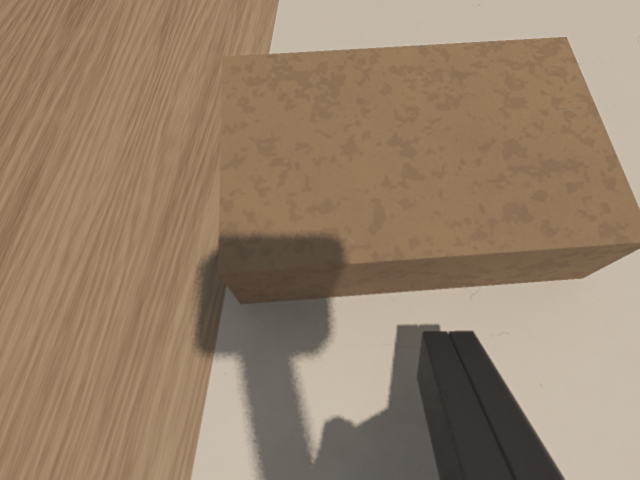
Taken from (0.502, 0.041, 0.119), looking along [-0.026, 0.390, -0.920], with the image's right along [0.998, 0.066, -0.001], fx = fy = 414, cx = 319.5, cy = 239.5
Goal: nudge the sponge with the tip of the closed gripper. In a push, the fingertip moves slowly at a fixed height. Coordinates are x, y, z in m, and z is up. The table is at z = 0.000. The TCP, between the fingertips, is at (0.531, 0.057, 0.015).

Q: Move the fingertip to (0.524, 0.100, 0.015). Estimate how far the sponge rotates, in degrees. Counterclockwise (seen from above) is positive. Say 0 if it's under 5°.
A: 0
